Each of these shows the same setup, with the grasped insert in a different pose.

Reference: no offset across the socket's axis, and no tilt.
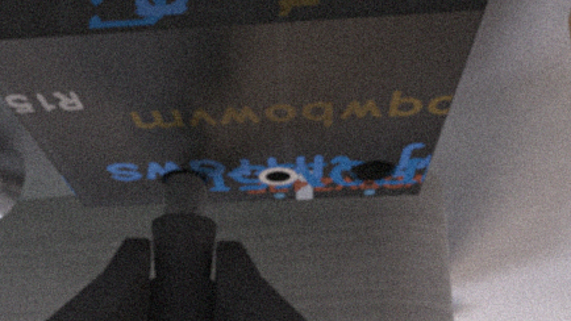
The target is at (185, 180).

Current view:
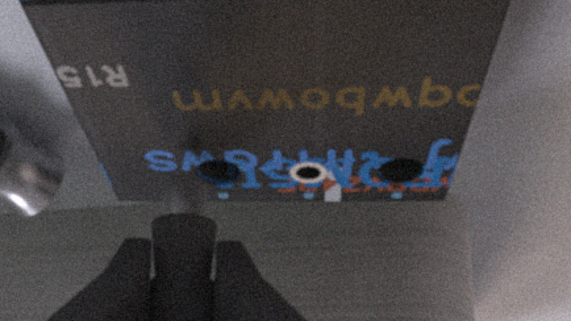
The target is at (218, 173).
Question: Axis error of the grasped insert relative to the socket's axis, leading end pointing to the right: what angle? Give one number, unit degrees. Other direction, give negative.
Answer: -3.9
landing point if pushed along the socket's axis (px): (187, 160)
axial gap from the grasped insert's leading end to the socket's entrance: 4.3 mm

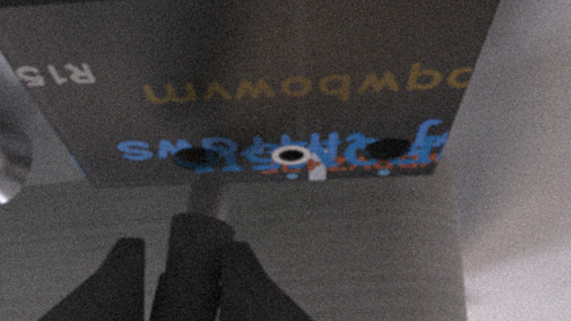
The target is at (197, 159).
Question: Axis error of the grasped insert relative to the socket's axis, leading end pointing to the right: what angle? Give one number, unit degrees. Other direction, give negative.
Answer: 10.8
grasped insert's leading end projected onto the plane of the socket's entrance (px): (213, 168)
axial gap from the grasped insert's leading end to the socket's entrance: 3.1 mm

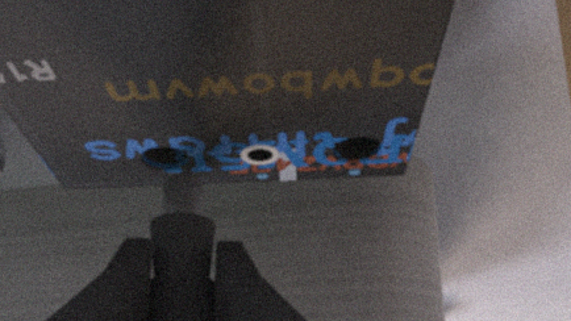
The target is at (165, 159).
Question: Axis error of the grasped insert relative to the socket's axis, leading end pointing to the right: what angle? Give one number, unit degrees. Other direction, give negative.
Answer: -0.9
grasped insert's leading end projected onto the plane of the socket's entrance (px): (183, 169)
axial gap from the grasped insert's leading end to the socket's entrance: 2.3 mm

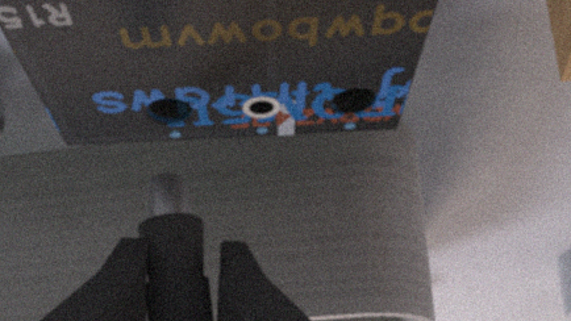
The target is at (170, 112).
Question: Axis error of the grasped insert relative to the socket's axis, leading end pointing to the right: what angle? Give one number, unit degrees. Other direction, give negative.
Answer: -6.0
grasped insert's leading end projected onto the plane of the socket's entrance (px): (166, 117)
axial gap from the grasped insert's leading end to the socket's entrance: 12.9 mm

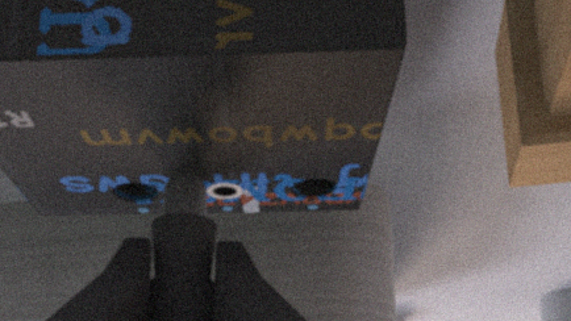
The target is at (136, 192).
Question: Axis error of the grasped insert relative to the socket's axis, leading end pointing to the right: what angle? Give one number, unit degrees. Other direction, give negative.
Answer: 0.0
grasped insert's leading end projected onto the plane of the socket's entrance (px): (185, 180)
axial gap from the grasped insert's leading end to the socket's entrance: 0.2 mm

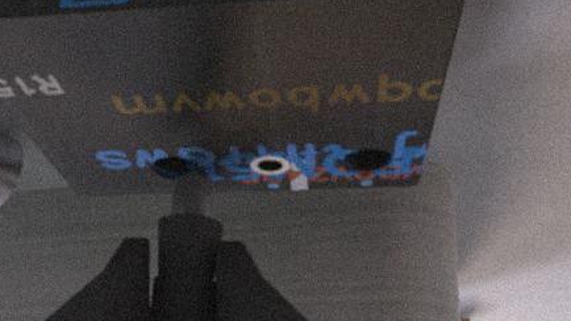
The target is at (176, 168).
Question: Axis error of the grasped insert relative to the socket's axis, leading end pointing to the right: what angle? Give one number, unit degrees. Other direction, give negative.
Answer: 2.0
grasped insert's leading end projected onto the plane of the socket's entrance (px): (195, 176)
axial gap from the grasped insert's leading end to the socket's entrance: 1.0 mm

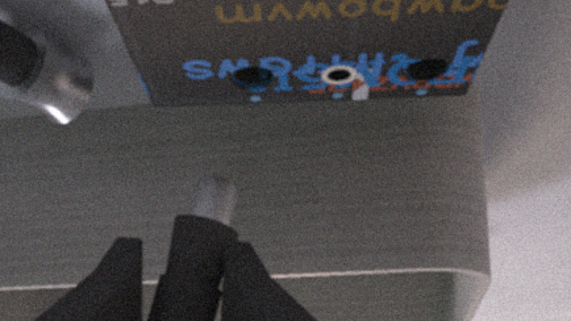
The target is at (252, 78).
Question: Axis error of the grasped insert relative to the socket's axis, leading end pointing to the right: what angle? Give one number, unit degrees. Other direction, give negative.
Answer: 13.8
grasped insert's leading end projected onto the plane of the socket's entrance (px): (221, 57)
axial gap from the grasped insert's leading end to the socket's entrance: 24.5 mm
